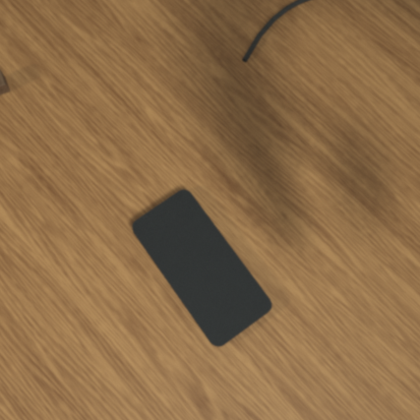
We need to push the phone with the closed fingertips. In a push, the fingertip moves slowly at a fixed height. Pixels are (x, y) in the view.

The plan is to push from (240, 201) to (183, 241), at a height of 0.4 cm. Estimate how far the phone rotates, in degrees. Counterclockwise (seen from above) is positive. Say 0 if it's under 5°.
29

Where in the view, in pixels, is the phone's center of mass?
(200, 265)

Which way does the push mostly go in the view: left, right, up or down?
left
